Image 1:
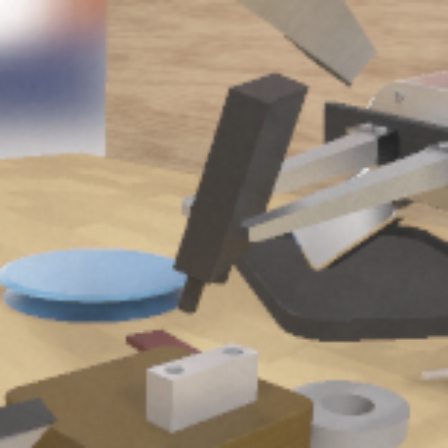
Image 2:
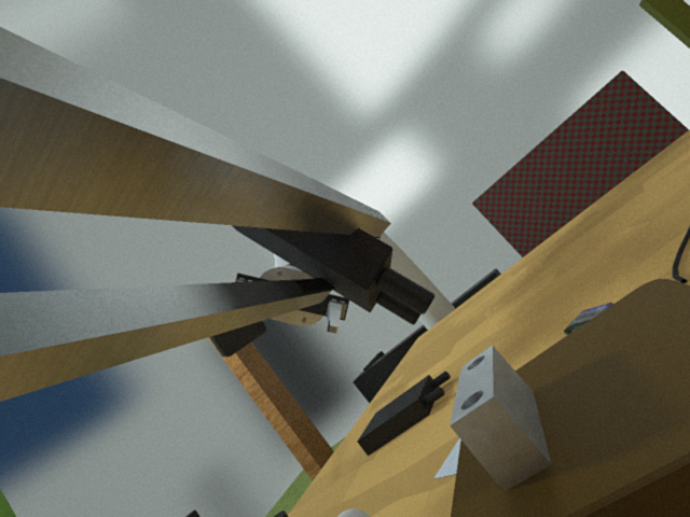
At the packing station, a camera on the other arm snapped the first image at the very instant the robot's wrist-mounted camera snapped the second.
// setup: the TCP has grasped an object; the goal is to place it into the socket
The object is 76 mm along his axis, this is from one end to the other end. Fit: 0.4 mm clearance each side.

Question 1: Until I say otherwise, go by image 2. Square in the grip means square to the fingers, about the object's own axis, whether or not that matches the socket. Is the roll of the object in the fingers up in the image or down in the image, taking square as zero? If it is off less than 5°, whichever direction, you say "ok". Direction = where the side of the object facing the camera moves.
up
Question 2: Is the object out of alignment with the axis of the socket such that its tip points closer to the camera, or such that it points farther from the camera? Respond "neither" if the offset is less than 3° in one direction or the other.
neither
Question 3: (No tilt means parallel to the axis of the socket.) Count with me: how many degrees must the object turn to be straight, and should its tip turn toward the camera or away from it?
2 degrees, away from the camera.
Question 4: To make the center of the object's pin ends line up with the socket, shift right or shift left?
left
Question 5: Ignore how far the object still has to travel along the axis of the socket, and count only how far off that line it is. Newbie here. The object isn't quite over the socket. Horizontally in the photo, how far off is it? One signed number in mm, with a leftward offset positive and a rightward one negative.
-1.5 mm
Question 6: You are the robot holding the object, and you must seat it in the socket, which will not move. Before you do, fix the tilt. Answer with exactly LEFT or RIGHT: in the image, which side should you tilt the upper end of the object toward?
RIGHT
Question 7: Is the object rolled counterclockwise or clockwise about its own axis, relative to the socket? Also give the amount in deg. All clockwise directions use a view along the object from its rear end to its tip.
counterclockwise, 25°
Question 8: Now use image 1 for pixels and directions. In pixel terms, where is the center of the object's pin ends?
(202, 294)
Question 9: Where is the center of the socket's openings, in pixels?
(204, 360)
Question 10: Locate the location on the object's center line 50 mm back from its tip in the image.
(247, 161)
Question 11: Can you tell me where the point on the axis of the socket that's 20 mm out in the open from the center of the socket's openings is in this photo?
(206, 305)
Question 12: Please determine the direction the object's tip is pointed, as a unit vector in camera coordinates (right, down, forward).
[-0.27, 0.87, 0.42]
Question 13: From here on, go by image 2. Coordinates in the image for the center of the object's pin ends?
(423, 312)
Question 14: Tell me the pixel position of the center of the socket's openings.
(474, 379)
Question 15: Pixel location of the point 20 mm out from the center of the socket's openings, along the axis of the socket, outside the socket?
(427, 324)
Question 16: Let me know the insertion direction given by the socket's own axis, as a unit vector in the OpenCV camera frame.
[0.63, 0.76, -0.17]
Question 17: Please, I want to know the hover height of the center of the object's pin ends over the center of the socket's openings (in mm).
23.6 mm
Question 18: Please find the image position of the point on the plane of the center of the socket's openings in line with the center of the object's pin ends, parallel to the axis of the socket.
(478, 375)
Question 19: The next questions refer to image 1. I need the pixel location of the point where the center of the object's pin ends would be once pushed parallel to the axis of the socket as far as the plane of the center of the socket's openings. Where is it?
(201, 359)
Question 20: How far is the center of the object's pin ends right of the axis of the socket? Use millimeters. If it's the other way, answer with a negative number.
-1.3
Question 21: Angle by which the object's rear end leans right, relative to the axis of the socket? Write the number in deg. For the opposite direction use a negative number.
15
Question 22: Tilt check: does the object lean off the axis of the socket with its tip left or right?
left
